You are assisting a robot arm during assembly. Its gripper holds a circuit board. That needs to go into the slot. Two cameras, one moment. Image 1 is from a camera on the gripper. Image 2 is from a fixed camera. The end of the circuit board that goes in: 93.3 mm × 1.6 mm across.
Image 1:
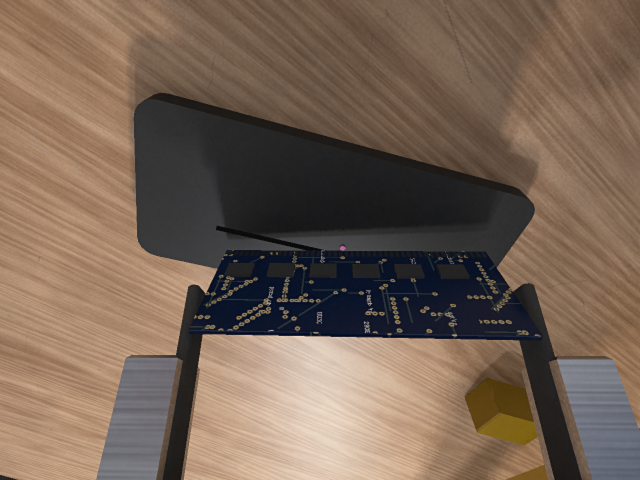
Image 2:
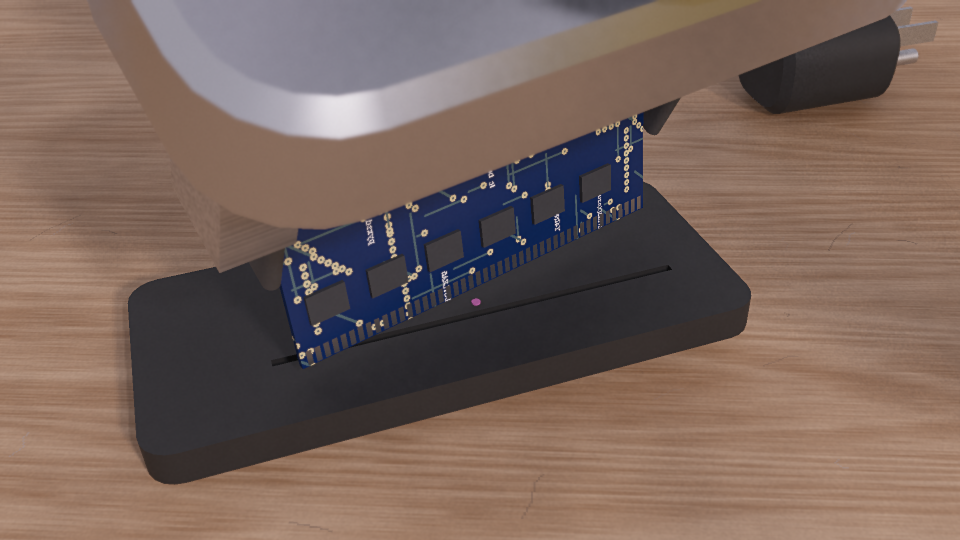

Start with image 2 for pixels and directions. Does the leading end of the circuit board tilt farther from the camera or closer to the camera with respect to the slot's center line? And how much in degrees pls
closer, 2°
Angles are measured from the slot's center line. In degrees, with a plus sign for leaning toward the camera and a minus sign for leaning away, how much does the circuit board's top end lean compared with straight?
-2°
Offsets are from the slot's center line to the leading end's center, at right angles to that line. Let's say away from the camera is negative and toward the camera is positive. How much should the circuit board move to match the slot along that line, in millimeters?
+6.5 mm
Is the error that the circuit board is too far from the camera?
Yes
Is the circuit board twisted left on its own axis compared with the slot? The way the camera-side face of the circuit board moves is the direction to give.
no
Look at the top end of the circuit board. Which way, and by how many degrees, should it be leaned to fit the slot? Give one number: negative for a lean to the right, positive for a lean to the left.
-3°
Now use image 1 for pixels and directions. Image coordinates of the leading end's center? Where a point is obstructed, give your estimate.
(353, 252)
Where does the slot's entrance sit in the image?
(339, 255)
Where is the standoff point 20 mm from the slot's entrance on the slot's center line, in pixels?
(341, 291)
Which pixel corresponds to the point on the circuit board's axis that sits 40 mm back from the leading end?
(360, 332)
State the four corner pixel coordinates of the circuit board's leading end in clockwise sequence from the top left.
(233, 249), (478, 251), (477, 255), (233, 253)
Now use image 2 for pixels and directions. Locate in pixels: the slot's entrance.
(481, 312)
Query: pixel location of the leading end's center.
(486, 280)
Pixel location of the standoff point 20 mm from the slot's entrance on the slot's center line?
(478, 238)
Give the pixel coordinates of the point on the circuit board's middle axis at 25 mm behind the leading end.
(476, 183)
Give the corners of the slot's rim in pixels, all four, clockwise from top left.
(279, 358), (660, 266), (665, 271), (281, 364)
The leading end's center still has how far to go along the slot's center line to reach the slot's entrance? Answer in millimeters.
4.2 mm
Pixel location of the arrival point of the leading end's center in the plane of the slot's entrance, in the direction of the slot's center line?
(487, 294)
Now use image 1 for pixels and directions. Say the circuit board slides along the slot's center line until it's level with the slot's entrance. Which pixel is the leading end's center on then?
(352, 245)
